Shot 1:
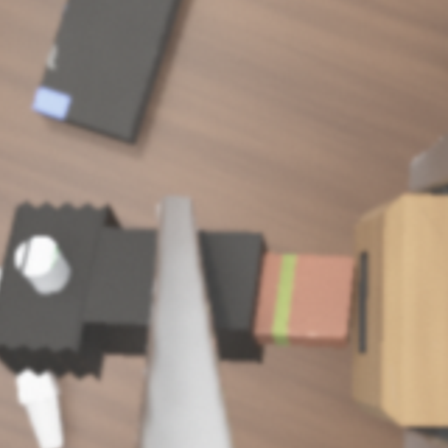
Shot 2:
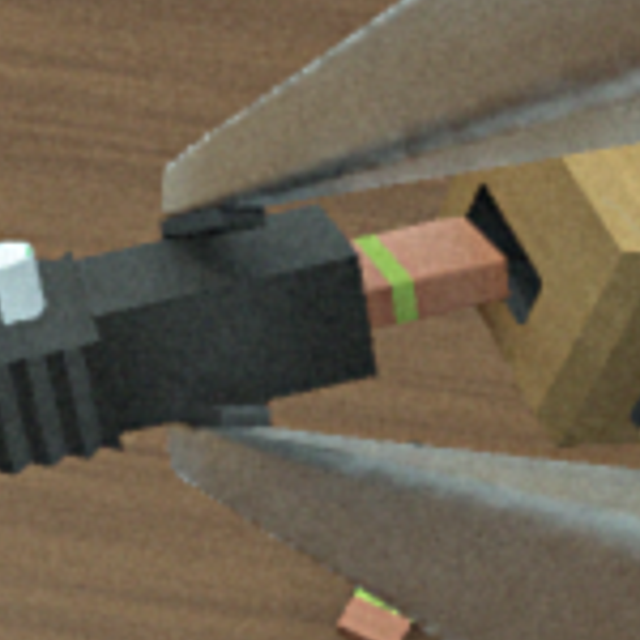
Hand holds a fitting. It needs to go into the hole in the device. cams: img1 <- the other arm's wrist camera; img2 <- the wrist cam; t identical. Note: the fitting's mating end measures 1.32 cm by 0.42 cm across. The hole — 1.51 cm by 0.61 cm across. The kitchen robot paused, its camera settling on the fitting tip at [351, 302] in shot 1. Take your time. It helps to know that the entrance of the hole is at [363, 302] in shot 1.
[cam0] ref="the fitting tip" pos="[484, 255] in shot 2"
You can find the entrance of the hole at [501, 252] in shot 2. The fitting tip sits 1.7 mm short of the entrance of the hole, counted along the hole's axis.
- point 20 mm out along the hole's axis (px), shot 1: [226, 300]
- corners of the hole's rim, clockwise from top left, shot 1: [359, 252], [368, 249], [366, 354], [358, 353]
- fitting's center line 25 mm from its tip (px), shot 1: [185, 295]
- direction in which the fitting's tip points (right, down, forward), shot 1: [0.98, 0.05, -0.18]
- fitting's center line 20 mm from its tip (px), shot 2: [277, 302]
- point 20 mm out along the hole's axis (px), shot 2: [304, 256]
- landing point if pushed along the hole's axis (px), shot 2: [500, 255]
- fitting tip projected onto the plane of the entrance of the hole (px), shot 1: [362, 302]
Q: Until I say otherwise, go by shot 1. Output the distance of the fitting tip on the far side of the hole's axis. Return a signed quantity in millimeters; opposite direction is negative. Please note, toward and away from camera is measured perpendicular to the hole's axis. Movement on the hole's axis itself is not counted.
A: 0.3
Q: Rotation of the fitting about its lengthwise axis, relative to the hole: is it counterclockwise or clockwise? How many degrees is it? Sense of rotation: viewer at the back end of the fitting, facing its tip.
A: 25 degrees counterclockwise
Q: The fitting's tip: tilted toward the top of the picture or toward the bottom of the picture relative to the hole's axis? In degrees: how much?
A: 1 degree down
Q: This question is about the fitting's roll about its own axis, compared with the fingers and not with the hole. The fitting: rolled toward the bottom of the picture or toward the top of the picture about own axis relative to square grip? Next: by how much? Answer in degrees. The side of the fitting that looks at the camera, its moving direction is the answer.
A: 22 degrees down
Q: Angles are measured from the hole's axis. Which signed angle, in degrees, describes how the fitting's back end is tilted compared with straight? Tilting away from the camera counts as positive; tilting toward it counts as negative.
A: +18°
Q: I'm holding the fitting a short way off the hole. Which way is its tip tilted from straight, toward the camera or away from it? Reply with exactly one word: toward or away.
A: toward
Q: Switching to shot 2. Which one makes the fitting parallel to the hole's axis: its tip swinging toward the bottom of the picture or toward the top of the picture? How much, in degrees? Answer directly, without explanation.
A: 12 degrees down
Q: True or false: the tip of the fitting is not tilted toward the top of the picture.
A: False
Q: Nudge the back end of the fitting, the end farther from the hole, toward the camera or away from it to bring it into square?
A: Toward the camera
